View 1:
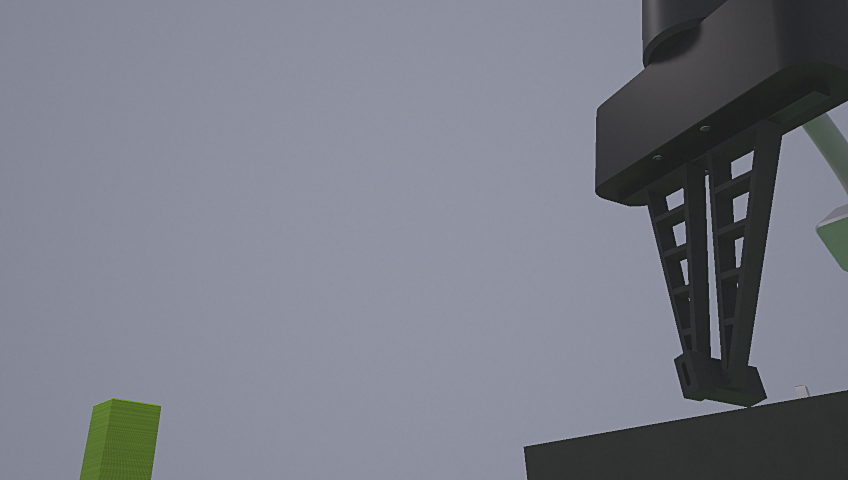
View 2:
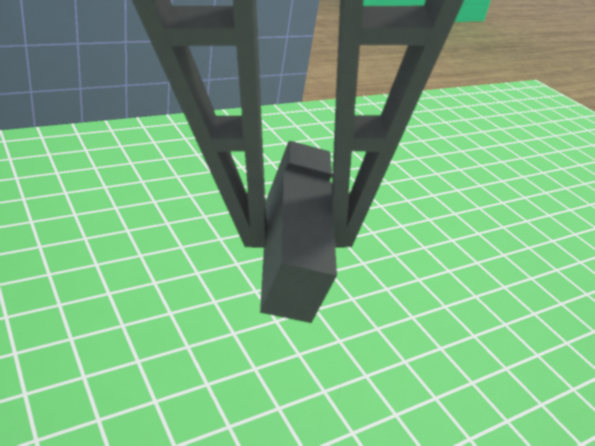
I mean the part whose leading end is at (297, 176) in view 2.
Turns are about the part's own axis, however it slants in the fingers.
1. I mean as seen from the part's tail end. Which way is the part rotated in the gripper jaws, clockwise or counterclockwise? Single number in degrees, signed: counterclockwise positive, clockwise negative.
-18
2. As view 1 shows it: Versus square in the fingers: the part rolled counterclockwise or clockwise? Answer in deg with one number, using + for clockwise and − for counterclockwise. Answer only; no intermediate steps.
-18
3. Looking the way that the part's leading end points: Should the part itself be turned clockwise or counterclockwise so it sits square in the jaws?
Counterclockwise
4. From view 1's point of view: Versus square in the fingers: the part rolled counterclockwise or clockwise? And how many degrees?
Counterclockwise, 18°
